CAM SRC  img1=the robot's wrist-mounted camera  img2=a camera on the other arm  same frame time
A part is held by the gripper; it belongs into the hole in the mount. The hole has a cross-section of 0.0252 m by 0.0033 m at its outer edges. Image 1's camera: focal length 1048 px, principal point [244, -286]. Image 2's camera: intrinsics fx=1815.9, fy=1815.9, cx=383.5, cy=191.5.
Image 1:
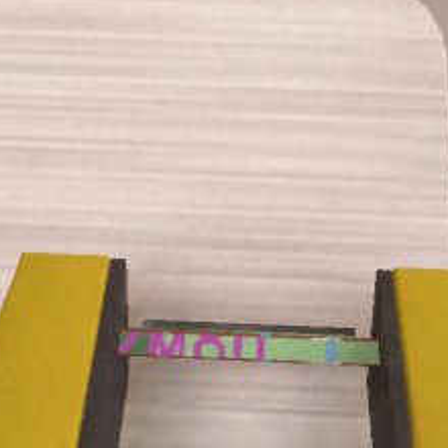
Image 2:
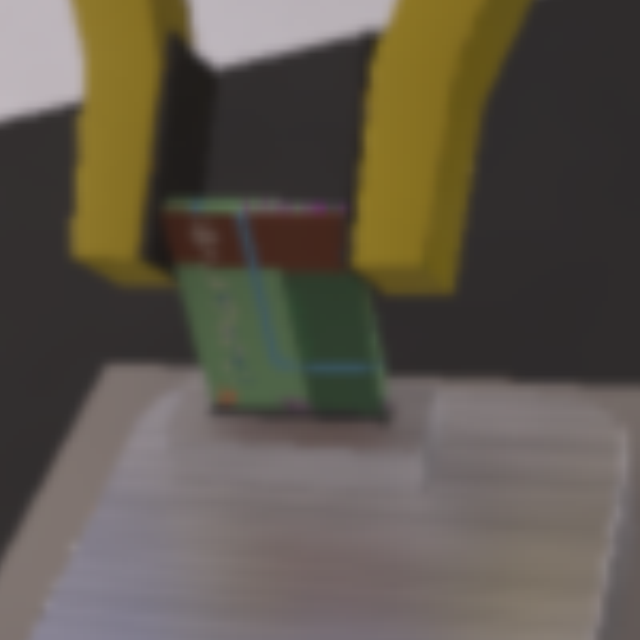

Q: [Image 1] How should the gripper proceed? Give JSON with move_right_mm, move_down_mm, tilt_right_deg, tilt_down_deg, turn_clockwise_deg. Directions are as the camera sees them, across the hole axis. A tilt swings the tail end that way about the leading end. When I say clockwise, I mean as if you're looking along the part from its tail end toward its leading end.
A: {"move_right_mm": 0.0, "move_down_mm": -0.2, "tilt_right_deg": 0, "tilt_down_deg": 0, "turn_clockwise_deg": 0}
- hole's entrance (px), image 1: [248, 340]
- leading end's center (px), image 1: [248, 341]
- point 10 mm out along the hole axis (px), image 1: [248, 341]
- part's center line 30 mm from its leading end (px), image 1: [248, 347]
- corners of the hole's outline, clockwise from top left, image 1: [143, 319], [355, 328], [355, 361], [140, 352]
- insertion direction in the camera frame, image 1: [0.00, 0.50, 0.87]
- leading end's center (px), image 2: [299, 403]
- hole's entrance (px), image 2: [300, 411]
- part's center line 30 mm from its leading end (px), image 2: [258, 220]
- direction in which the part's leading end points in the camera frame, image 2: [0.14, 0.81, 0.56]
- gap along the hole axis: 0.1 cm
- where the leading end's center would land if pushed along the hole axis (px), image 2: [301, 410]
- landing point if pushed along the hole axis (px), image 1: [248, 341]
